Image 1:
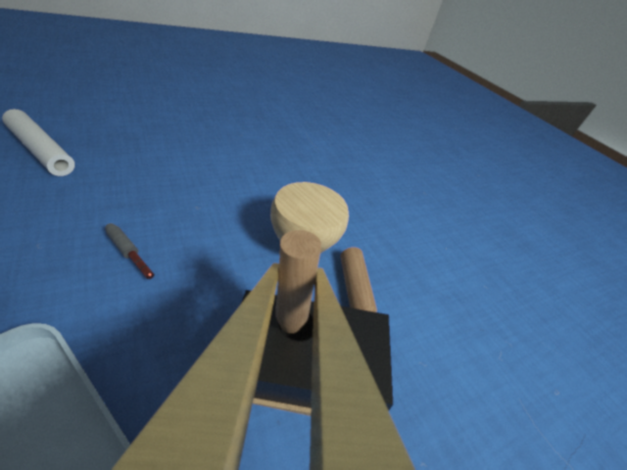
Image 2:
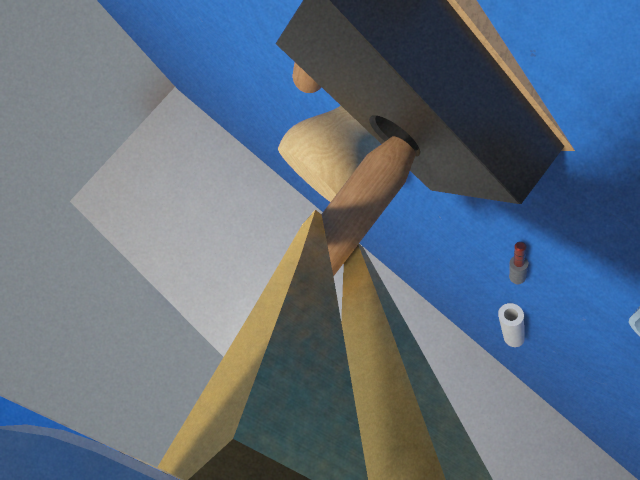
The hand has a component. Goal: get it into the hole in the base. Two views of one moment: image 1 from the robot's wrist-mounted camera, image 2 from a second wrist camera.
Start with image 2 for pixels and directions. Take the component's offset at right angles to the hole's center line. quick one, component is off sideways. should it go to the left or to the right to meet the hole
to the left
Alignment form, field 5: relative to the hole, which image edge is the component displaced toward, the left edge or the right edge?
Right edge
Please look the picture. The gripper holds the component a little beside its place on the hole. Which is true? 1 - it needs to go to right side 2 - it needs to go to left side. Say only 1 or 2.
2
